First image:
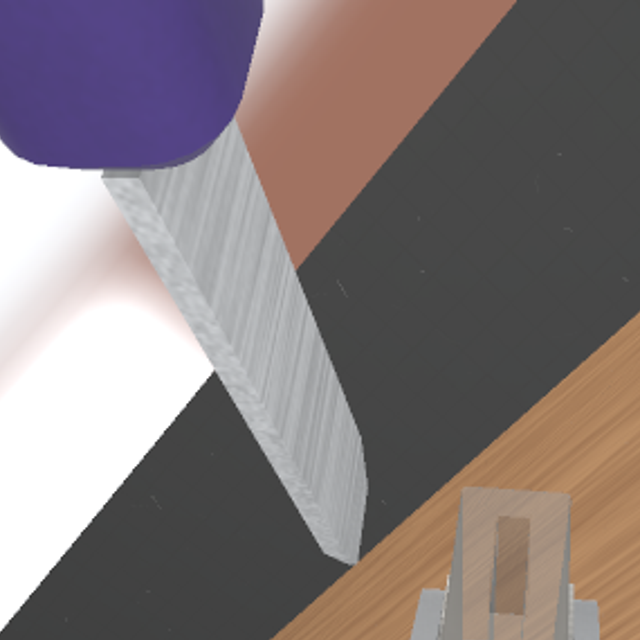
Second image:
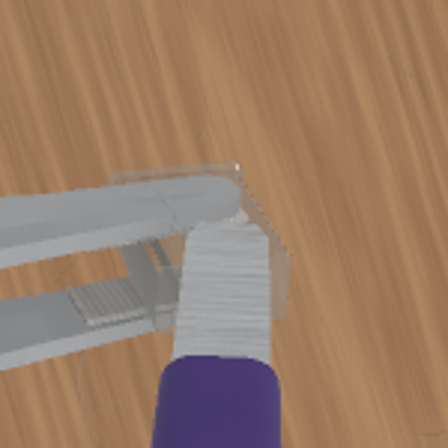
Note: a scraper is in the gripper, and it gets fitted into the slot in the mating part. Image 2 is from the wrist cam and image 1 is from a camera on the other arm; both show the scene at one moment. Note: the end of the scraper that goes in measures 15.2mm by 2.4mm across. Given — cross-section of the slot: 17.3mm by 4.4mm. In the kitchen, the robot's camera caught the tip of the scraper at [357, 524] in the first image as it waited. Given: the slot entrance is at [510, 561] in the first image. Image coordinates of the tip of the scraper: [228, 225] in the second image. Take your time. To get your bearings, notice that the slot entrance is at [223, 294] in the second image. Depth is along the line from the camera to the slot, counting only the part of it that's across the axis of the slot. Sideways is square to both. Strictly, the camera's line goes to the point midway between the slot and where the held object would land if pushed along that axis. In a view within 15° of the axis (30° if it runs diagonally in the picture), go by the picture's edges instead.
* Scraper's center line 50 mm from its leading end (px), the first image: [210, 218]
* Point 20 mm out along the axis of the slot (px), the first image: [517, 444]
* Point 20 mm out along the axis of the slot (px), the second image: [253, 348]
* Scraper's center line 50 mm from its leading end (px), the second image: [221, 357]
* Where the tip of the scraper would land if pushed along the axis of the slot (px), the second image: [218, 208]
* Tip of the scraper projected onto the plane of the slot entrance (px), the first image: [362, 562]
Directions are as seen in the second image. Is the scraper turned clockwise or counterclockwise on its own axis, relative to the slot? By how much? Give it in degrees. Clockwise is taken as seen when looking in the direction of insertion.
0°
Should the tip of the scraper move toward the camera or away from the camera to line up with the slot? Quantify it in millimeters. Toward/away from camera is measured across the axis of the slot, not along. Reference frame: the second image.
Away, 17.9 mm
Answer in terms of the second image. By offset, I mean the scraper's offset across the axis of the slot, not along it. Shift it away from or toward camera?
Away
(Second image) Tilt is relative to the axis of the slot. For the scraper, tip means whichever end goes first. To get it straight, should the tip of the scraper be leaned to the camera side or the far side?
Lean it 13° to the camera side.
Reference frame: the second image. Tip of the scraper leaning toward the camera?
No
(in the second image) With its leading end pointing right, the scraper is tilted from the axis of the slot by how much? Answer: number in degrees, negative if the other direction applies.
+14
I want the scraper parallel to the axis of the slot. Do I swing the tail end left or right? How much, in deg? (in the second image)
Right, 14°
